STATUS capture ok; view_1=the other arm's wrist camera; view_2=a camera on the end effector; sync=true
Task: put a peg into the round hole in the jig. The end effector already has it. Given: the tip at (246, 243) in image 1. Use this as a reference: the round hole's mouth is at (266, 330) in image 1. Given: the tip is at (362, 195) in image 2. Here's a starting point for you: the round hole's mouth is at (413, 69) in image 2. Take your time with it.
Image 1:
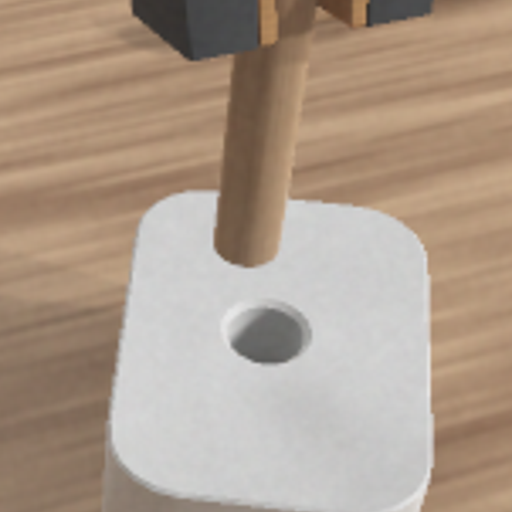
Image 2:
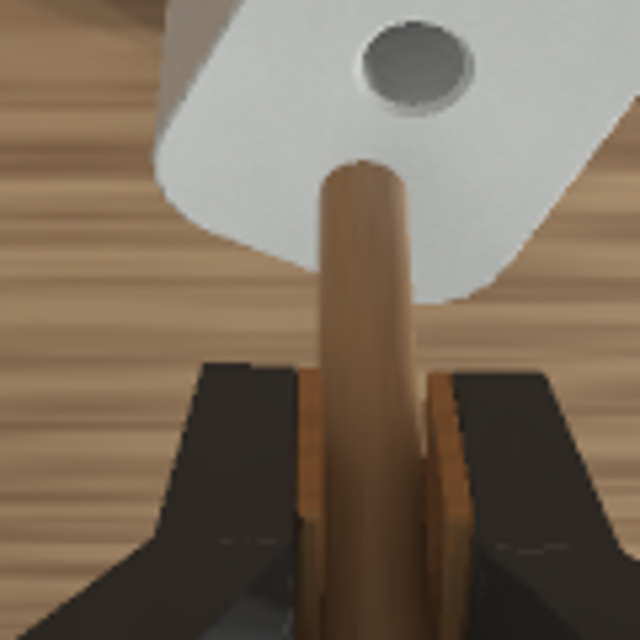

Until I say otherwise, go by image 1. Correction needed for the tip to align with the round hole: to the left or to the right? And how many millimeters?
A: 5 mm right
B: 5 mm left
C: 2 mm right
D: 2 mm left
A
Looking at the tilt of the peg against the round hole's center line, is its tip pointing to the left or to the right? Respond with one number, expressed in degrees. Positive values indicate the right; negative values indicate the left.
1
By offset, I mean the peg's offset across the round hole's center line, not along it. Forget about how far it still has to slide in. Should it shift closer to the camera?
No
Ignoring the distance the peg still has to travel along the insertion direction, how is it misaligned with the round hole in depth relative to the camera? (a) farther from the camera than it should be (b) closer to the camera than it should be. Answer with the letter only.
b
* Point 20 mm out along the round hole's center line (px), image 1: (284, 226)
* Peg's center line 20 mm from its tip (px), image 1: (262, 121)
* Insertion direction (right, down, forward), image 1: [-0.04, 0.62, 0.78]
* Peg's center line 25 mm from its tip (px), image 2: (367, 377)
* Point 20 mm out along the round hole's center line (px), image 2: (423, 190)
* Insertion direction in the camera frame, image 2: [0.01, -0.58, 0.81]
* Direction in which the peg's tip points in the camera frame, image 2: [0.02, -0.57, 0.82]
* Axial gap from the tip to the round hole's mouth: 20 mm
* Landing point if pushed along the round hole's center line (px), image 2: (357, 77)
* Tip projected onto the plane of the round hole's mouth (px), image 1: (231, 346)
